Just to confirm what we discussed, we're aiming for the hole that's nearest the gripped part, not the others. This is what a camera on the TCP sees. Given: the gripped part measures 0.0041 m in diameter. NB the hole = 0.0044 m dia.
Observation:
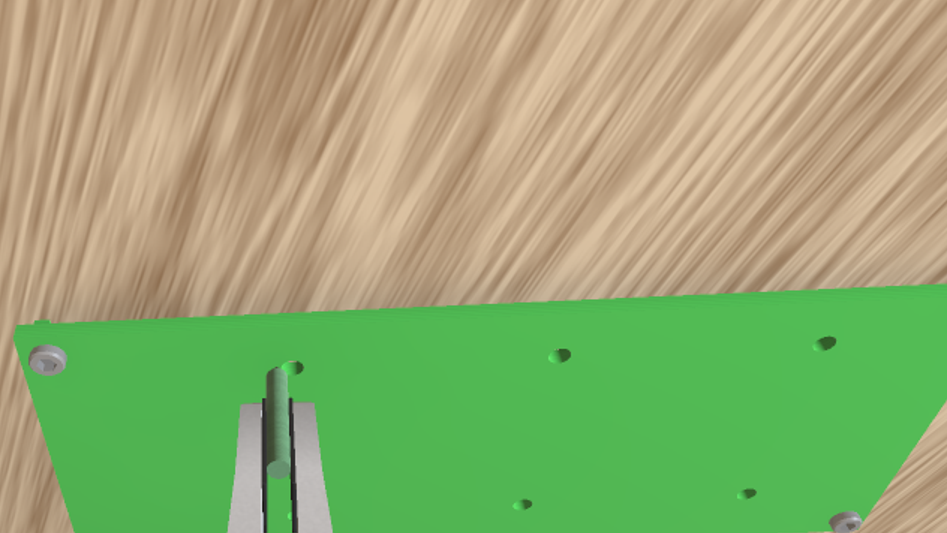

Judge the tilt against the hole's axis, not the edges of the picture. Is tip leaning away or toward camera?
away

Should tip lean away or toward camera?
toward

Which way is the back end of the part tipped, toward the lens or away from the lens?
Toward the lens

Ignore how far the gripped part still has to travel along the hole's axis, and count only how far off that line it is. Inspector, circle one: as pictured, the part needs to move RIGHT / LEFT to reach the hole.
Right
